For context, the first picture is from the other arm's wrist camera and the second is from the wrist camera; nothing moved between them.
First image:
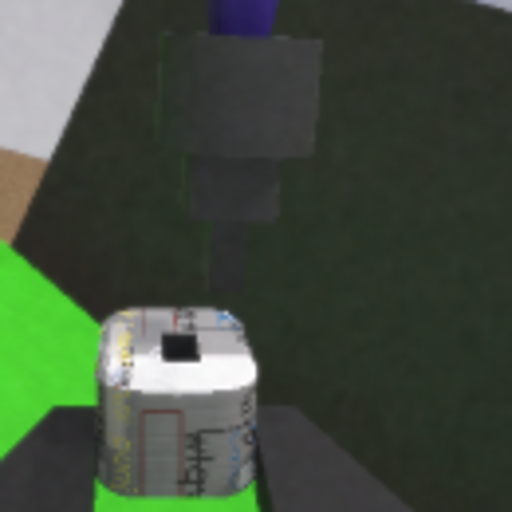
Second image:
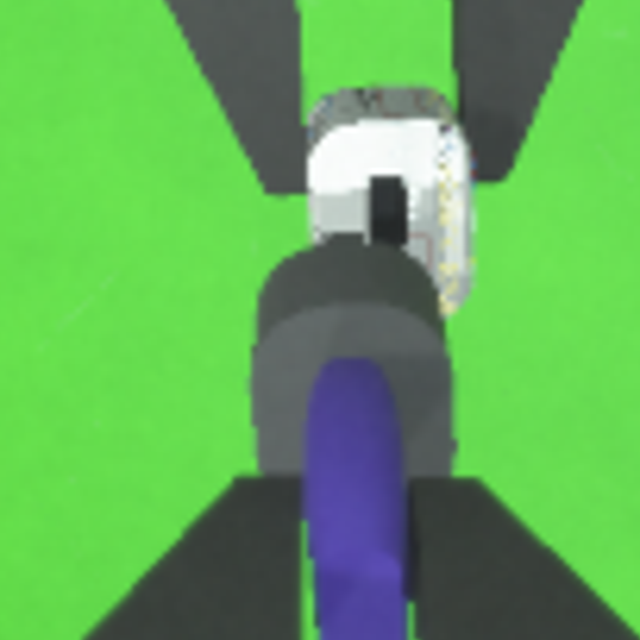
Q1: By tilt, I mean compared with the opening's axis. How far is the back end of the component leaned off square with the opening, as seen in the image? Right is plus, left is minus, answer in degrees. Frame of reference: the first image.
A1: 3°
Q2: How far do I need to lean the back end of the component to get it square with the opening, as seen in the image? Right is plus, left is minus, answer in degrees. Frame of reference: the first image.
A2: -3°
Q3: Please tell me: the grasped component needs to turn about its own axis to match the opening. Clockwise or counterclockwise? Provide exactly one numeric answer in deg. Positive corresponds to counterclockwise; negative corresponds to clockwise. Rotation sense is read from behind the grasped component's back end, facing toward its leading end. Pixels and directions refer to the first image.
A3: -1
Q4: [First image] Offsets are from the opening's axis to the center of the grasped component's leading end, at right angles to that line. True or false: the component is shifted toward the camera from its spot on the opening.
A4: False
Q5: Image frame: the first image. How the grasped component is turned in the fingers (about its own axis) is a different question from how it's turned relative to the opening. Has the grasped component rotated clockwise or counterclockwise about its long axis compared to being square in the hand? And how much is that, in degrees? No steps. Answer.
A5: Counterclockwise, 5°
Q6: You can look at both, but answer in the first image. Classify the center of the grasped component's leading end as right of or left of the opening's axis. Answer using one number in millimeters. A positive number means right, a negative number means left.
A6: 6
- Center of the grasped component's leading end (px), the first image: (221, 281)
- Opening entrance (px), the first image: (180, 346)
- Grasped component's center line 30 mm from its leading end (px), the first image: (235, 71)
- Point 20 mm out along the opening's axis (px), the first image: (181, 208)
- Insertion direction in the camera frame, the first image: [0.00, 0.98, 0.18]
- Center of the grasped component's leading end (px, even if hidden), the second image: (347, 268)
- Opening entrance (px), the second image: (387, 213)
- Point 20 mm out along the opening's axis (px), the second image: (403, 282)
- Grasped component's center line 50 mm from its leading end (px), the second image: (357, 511)
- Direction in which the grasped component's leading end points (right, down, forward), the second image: [0.01, -0.35, 0.94]
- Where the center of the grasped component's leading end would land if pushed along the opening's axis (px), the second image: (343, 239)
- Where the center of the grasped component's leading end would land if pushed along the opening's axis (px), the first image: (220, 337)
